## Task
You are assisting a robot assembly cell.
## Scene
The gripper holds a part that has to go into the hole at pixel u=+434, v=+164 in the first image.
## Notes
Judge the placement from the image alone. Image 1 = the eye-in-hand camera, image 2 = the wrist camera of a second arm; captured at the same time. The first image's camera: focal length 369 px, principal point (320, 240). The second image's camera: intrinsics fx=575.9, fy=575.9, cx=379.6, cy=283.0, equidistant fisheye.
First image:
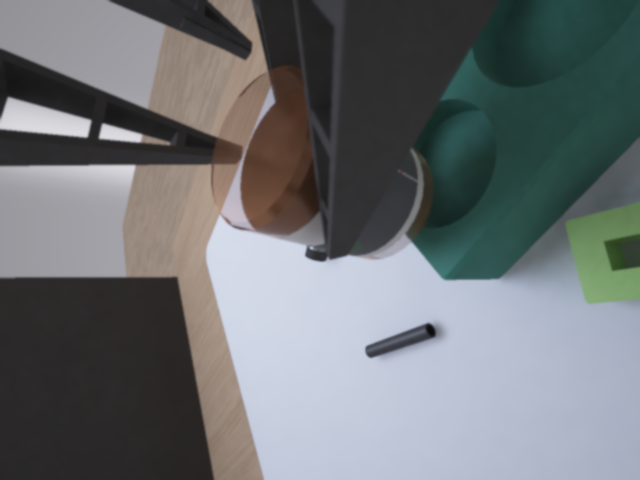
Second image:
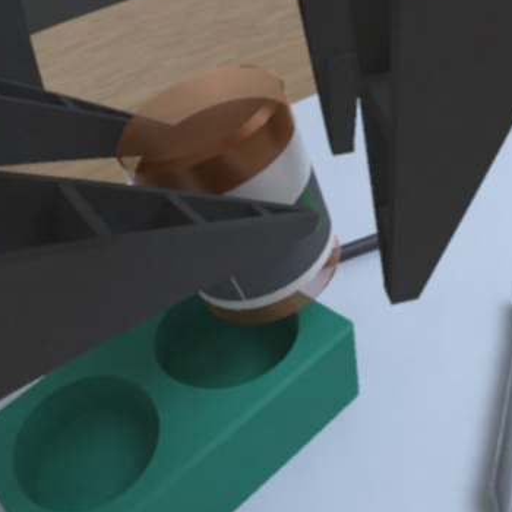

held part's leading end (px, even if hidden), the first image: (379, 201)
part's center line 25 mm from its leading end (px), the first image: (340, 184)
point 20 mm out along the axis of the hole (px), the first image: (399, 155)
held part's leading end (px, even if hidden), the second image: (270, 268)
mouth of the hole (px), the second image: (225, 329)
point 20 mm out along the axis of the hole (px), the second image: (211, 284)
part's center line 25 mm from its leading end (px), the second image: (243, 213)
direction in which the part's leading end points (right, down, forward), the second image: [0.20, 0.64, 0.74]
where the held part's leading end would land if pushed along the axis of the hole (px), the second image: (276, 297)
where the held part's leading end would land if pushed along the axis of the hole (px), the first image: (401, 205)
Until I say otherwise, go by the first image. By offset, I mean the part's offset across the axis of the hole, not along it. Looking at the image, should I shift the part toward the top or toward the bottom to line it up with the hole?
Shift it toward the top of the image.
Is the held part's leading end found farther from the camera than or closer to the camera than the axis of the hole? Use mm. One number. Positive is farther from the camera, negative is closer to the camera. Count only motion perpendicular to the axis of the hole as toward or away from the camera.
11.5
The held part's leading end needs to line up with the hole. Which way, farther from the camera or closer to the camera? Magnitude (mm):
11.5 mm closer
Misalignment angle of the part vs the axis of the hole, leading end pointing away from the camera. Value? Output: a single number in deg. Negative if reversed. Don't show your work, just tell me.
8
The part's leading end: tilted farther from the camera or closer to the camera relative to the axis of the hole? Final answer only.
farther
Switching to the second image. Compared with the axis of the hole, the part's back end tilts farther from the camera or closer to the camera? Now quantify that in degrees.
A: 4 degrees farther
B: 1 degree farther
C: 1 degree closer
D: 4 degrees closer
D
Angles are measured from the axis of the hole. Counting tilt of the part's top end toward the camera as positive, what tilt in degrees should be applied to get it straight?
-4°
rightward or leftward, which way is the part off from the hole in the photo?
rightward
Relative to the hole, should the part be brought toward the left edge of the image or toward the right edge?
It should be brought toward the left edge.
